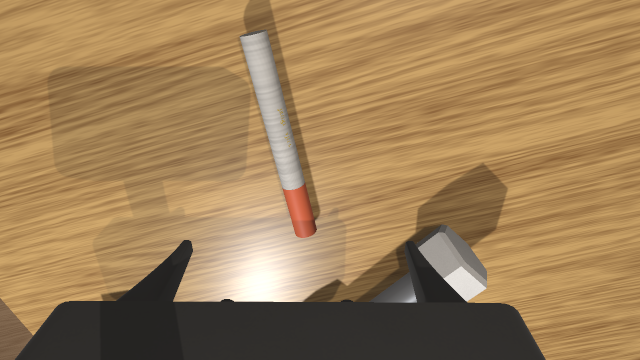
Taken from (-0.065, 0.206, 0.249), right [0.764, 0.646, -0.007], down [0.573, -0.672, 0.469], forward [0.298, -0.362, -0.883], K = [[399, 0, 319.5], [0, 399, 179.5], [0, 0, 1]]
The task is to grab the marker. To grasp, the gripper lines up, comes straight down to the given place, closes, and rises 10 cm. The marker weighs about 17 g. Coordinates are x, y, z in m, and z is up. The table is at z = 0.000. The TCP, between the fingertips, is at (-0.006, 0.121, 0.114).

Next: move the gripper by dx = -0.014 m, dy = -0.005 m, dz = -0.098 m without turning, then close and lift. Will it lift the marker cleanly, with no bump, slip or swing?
No.

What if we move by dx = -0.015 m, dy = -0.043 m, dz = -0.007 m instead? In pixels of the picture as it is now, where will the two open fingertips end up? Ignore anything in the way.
(119, 277) and (312, 278)

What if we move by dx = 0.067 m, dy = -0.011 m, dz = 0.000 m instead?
(301, 333) and (487, 334)

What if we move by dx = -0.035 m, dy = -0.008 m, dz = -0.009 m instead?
(116, 202) and (328, 203)

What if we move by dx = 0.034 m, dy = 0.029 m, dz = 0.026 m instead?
(294, 292) and (542, 293)
